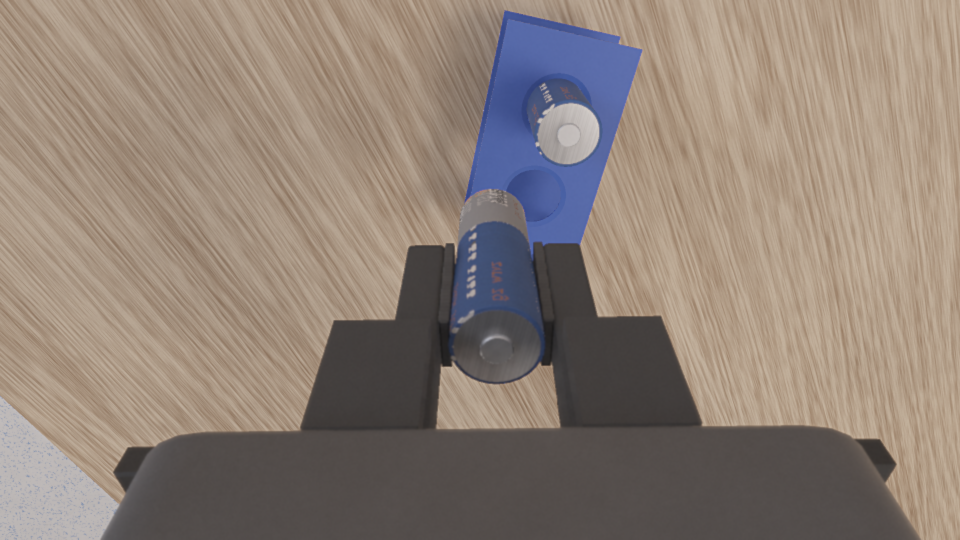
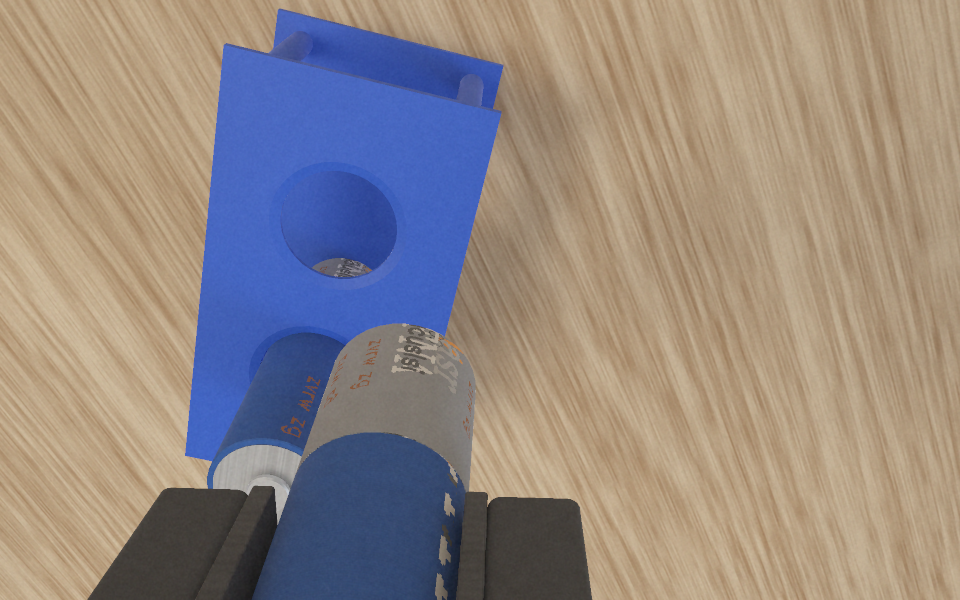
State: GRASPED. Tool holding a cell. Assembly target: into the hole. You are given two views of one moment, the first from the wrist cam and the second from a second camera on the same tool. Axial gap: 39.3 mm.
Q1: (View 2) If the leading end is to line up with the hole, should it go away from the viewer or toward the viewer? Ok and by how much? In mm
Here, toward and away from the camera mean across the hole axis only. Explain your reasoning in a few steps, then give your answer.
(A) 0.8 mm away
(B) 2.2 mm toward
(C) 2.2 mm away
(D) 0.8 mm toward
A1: View 2: leading end at (404, 385), hole at (338, 228)
View 1: leading end at (492, 219), hole at (533, 197)
Let g be the gap along the axis, d the offset away from view 2's camera, and s the offset to the right in view 2
s ≈ 17.9 mm
In view 2 it looks 16.6 mm out along the axis: 0.43 g + 0.9 d - 0.12 s = 16.6
In view 1 it looks 4.1 mm out along the axis: 0.37 g - 0.79 d - 0.48 s = 4.1
Solving: g = 39.0 mm, d = 2.2 mm
Answer: B

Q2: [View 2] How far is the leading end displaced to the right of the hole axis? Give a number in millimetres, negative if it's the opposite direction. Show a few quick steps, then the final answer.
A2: Leading end at (404, 385), hole at (338, 228)
Gap along the axis ≈ 39.3 mm
Pushed straight in, it lands at (427, 269)
Its miss has a component of 98.0 px to the right
Scale that way ≈ 5.47 px/mm
Offset = 98.0 / 5.47 = 17.9 mm
Answer: 17.9

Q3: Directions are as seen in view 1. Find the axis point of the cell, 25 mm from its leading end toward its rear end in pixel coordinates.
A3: (493, 254)

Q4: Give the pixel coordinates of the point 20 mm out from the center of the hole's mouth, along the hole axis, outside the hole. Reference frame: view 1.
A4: (537, 217)

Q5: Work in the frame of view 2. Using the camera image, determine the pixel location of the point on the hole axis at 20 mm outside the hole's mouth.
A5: (315, 276)

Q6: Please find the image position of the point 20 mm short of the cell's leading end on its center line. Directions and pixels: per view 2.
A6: (385, 473)

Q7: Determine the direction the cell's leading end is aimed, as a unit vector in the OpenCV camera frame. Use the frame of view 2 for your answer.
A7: [0.03, -0.46, 0.89]

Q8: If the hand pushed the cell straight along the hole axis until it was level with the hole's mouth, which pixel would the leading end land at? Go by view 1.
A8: (490, 178)

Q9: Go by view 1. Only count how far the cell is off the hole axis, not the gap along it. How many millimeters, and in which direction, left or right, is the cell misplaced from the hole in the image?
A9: 15.2 mm, left

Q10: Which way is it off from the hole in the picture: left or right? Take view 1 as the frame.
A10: Left
